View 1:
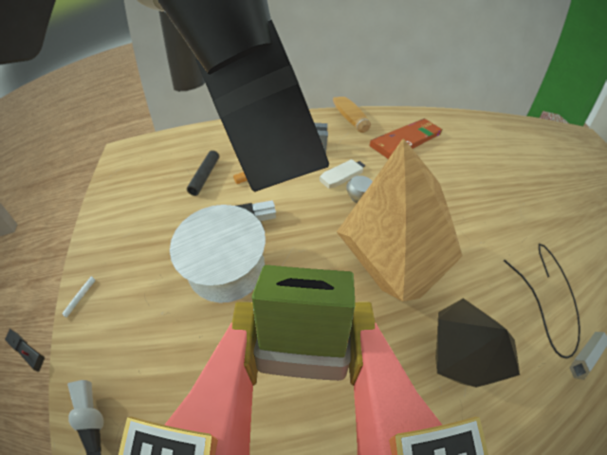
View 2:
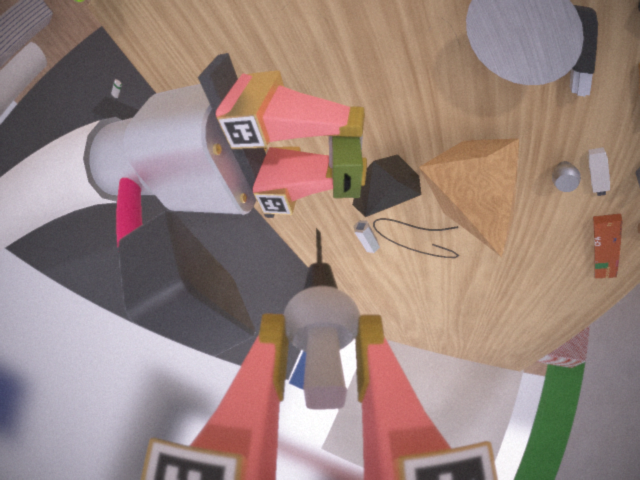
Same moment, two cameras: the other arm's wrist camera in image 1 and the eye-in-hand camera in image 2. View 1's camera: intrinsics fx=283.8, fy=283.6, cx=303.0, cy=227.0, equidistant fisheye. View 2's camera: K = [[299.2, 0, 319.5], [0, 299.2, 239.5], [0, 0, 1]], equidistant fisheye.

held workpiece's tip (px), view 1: (291, 178)
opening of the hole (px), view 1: (305, 283)
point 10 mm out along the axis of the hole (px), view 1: (306, 243)
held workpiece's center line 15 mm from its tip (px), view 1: (247, 71)
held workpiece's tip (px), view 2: (318, 239)
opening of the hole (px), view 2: (347, 183)
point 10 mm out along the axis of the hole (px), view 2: (348, 202)
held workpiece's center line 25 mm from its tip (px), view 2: (320, 292)
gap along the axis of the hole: 26.9 mm
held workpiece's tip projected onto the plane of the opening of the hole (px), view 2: (319, 181)
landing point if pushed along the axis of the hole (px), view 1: (292, 322)
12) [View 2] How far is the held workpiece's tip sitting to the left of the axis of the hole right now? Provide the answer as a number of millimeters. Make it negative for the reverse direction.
11.2
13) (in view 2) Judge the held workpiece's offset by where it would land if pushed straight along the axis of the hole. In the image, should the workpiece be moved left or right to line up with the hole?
Right
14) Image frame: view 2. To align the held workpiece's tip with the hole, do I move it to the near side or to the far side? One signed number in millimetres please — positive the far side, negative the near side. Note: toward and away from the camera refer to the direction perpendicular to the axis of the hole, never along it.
1.4
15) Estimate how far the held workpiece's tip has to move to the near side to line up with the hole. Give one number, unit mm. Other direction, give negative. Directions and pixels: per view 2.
-1.4
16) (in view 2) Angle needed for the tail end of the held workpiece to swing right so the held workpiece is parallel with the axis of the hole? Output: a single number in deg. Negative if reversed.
-3
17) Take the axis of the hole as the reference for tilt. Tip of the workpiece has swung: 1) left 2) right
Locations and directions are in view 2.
1
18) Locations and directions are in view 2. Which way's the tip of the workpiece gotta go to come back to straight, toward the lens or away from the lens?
Toward
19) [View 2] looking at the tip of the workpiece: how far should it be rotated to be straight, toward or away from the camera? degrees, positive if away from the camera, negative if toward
-22°
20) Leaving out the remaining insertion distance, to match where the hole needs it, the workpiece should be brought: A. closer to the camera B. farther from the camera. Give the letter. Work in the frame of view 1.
B
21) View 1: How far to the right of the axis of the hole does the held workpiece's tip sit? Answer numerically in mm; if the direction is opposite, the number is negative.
-2.5
